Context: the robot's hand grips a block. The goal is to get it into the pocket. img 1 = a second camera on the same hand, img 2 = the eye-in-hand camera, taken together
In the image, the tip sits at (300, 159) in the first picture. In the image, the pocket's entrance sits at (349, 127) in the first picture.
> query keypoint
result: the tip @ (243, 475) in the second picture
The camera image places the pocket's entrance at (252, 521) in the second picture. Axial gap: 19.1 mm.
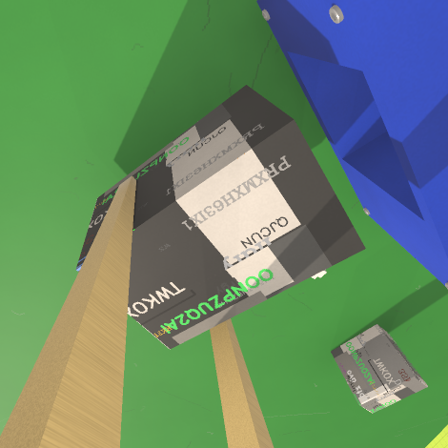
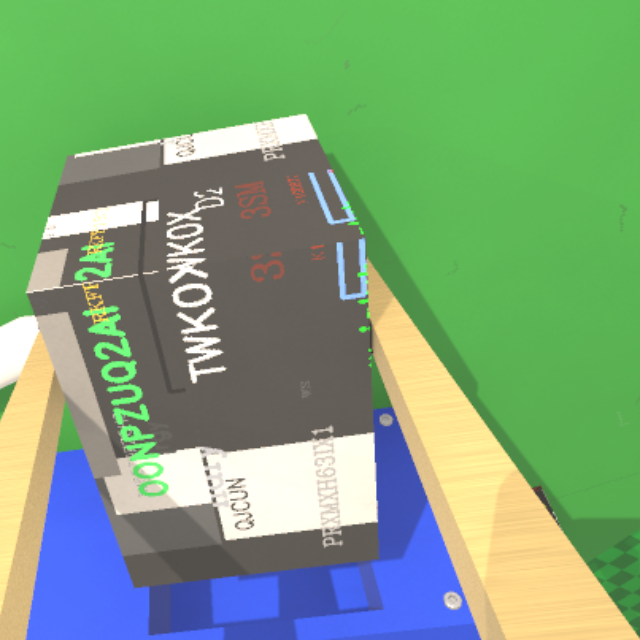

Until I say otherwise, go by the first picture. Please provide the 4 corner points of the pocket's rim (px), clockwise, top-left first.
(287, 51), (362, 71), (424, 221), (341, 158)
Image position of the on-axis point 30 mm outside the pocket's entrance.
(275, 175)
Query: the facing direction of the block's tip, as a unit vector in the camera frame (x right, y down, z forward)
[0.79, -0.53, -0.32]
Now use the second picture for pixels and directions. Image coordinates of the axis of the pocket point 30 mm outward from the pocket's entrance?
(238, 447)
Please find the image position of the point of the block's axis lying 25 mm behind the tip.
(230, 407)
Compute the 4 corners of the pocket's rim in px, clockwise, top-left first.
(152, 455), (334, 431), (384, 609), (148, 635)
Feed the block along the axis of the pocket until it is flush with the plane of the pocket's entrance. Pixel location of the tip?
(252, 521)
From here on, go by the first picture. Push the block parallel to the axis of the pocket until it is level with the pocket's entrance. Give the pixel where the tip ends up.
(349, 128)
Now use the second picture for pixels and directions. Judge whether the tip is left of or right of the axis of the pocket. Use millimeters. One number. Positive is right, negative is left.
0.0
